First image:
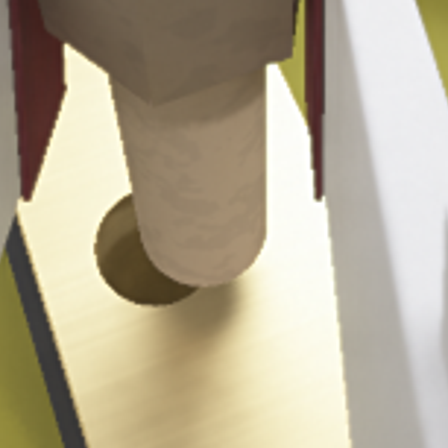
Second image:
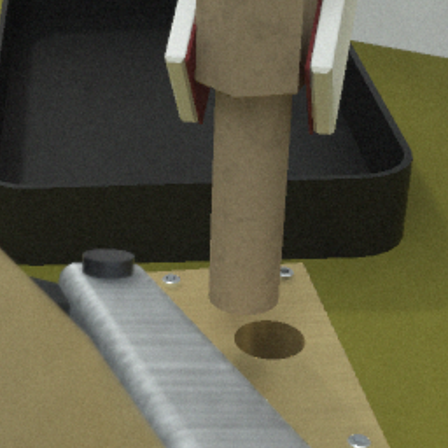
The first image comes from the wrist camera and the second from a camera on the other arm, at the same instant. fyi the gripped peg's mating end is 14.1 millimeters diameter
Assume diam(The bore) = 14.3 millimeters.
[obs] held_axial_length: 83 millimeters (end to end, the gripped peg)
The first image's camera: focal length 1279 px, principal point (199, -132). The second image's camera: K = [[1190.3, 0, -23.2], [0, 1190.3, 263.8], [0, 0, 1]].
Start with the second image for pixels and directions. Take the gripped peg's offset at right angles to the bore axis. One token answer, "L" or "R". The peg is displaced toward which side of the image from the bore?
L
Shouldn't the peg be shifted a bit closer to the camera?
Yes
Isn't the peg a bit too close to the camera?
No
